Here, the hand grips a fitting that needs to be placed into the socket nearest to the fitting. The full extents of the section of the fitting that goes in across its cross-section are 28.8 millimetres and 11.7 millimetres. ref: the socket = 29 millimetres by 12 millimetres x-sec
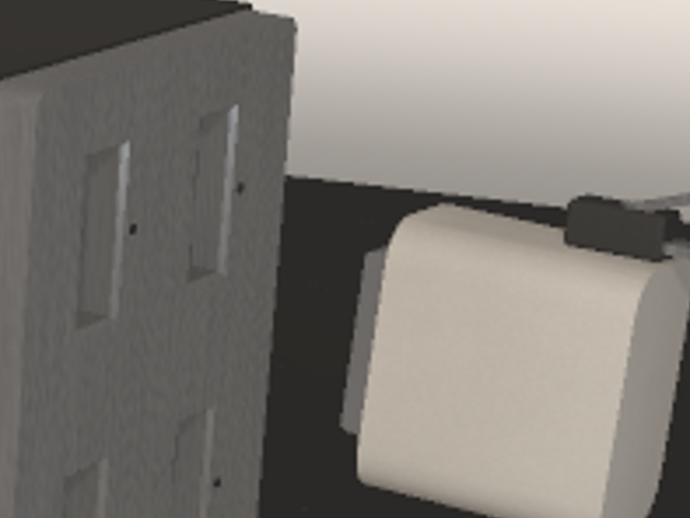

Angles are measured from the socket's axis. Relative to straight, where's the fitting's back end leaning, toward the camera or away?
It's leaning away from the camera.
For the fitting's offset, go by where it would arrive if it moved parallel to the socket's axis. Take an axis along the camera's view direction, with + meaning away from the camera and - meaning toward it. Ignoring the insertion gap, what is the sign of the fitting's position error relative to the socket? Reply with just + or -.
-
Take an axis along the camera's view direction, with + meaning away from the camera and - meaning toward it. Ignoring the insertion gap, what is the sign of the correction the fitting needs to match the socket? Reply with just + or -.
+
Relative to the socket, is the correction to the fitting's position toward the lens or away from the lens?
Away from the lens
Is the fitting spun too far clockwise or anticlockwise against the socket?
clockwise
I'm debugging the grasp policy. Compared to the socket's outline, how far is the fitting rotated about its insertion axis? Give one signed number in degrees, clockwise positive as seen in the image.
4°
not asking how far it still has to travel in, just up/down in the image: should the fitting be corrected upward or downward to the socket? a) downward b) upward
b
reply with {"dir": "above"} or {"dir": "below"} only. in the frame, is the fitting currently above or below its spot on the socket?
{"dir": "below"}
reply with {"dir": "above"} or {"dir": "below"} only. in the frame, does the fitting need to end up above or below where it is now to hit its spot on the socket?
{"dir": "above"}
